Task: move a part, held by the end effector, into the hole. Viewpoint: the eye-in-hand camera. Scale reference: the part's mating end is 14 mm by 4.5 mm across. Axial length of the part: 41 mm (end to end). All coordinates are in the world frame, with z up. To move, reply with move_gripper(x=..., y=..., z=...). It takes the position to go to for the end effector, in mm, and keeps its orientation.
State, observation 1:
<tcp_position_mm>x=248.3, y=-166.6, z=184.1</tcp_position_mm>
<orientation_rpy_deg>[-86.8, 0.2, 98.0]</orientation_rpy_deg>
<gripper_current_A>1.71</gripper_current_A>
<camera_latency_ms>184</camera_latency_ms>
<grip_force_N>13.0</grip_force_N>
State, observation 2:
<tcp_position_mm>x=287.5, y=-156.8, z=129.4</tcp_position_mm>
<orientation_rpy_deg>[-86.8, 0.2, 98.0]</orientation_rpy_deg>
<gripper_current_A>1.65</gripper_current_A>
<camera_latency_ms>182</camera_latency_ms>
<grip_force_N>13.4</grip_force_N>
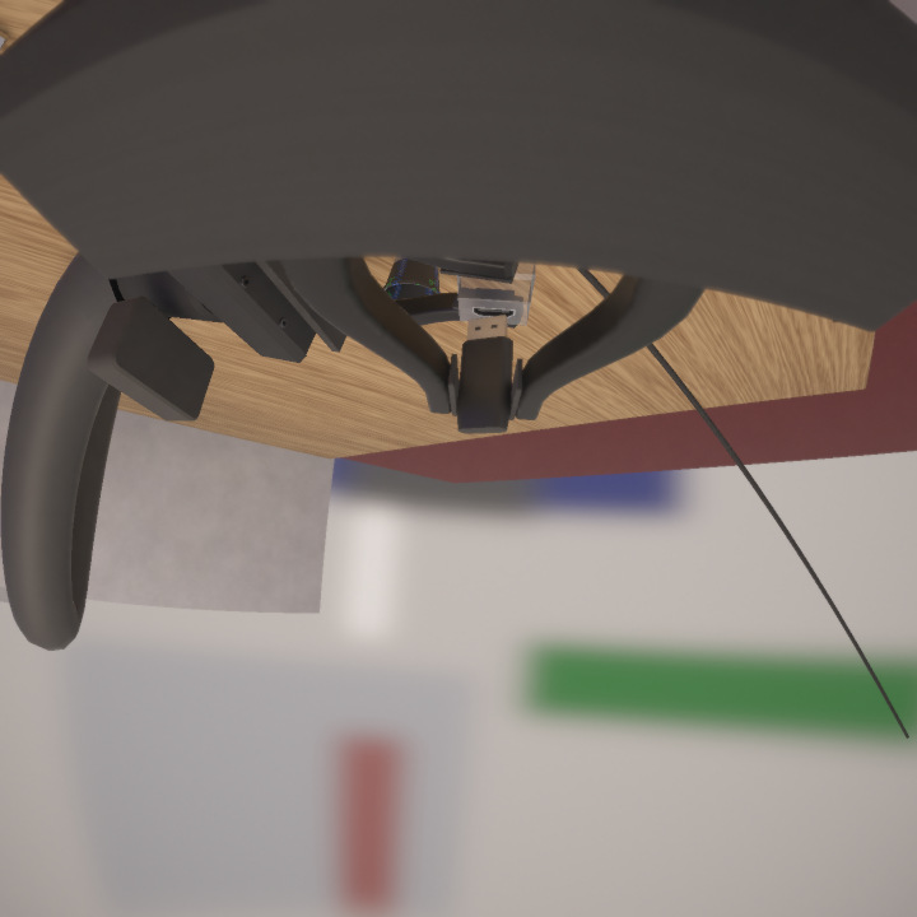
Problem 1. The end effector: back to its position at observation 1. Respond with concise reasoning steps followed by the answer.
Now at x=287.5, y=-156.8, z=129.4
Move by x=-39.2, y=-9.8, z=54.7
x: 287.5 - 39.2 = 248.3
y: -156.8 - 9.8 = -166.6
z: 129.4 + 54.7 = 184.1
Answer: move_gripper(x=248.3, y=-166.6, z=184.1)
